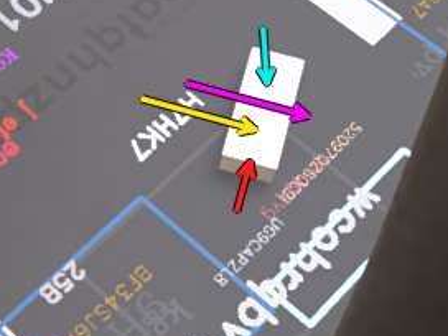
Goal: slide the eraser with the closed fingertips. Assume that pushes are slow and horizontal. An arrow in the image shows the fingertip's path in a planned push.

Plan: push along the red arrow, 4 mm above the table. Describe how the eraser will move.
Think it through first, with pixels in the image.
The push goes from (237, 210) to (250, 162).
In the image, it goes mostly up.
The center of mass is at (262, 113).
The push's line passes through the center of mass.
Pushing up, through the center of mass, slides it with almost no turn.
Answer: It slides along with almost no turn.
